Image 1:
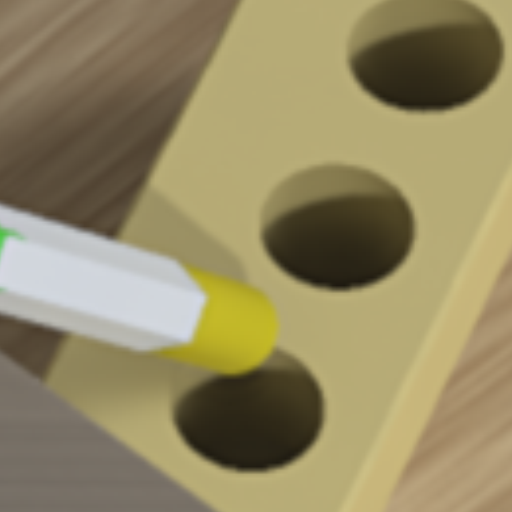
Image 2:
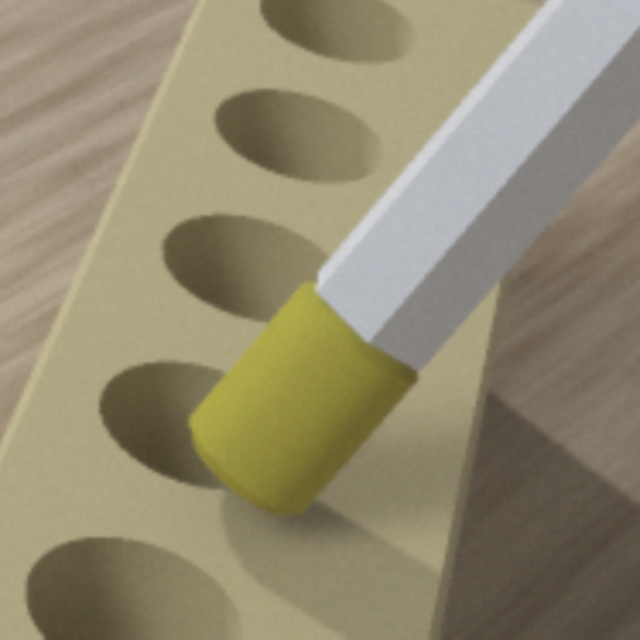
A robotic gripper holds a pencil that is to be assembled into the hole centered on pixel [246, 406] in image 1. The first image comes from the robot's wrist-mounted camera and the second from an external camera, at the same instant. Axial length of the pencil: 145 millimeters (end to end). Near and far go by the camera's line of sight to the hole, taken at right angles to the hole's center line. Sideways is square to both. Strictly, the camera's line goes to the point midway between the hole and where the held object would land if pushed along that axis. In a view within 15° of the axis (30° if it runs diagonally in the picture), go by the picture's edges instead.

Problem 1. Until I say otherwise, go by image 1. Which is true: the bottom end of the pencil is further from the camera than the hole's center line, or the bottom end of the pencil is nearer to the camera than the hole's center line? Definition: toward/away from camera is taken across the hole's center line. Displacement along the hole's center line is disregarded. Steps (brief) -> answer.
Image 1: bottom at (237, 329), hole at (246, 406)
Image 2: bottom at (238, 473), hole at (198, 423)
Let g be the gap along the axis, d the offset away from image 1's camera, and s the offset to the right in image 1
s ≈ -0.5 mm
In image 1 it looks 8.2 mm out along the axis: 0.27 g + 0.96 d = 8.2
In image 2 it looks -2.5 mm out along the axis: 0.81 g - 0.55 d - 0.22 s = -2.5
Solving: g = 2.2 mm, d = 7.9 mm
So: Further
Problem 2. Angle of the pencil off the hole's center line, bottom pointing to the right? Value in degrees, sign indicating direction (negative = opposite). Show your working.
Bottom at (237, 329)
30 mm back along its center line: (71, 280)
If it were straight, that would be at (231, 235)
The difference has a component of 163.1 px to the left
At about 11.35 px/mm, that's 163.1 / 11.35 = 14.4 mm
Its tail end leans asin(14.4 / 30) = 29° that way, so its bottom points to the right
So: 29
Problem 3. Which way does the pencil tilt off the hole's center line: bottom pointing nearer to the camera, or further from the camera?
Further
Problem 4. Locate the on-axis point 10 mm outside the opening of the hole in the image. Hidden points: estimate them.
(245, 379)
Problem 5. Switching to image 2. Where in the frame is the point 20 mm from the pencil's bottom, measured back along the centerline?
(419, 262)
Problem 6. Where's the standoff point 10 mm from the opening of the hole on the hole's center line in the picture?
(226, 313)
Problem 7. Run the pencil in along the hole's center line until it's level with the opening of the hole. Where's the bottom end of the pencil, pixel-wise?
(232, 496)
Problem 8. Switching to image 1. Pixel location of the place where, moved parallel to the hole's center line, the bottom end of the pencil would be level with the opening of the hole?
(237, 334)
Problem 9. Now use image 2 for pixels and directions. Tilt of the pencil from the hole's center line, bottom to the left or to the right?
Left
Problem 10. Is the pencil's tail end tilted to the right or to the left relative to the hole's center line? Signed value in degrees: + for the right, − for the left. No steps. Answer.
24
